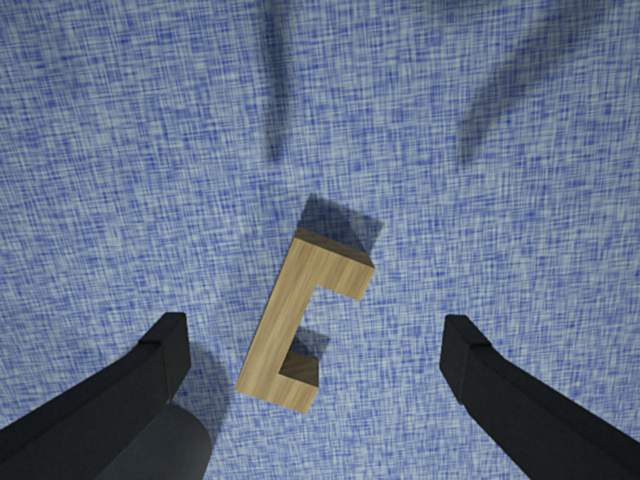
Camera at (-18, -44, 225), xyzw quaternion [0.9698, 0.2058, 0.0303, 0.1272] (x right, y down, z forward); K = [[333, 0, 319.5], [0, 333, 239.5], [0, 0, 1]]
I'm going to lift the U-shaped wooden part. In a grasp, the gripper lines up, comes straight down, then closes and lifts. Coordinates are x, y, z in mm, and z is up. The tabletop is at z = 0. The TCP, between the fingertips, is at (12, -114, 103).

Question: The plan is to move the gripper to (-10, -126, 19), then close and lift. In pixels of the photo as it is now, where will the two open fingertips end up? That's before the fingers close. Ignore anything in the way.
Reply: (199, 272) and (357, 273)

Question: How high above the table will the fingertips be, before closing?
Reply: 19 mm

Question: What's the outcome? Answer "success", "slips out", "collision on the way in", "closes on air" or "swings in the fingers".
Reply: collision on the way in

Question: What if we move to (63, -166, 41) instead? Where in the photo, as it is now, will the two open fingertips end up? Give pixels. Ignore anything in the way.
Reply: (275, 381) and (435, 382)

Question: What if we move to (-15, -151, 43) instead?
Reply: (164, 319) and (336, 320)

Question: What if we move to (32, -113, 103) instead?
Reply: (235, 356) and (482, 358)

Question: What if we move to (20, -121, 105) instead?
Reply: (200, 363) and (449, 365)
